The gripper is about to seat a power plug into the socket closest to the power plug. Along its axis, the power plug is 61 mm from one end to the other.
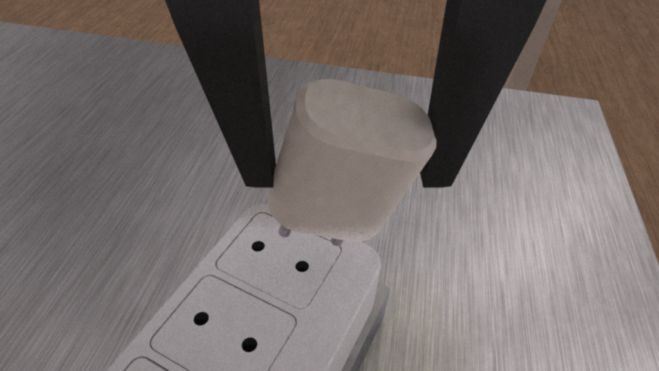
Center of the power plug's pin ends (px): (310, 237)
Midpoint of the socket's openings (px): (279, 256)
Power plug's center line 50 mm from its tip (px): (356, 143)
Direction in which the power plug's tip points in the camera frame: [-0.28, 0.59, 0.75]
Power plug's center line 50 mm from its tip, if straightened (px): (310, 124)
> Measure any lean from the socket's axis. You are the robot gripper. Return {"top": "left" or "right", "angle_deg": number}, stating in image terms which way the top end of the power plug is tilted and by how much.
{"top": "right", "angle_deg": 14}
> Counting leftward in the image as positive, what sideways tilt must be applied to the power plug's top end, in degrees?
14°
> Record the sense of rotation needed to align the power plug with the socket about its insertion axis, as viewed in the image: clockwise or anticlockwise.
clockwise
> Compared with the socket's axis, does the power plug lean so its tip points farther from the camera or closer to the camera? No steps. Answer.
Farther
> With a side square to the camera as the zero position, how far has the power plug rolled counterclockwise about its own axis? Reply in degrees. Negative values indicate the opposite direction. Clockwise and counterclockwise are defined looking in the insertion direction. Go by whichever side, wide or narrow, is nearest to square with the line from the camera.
+20
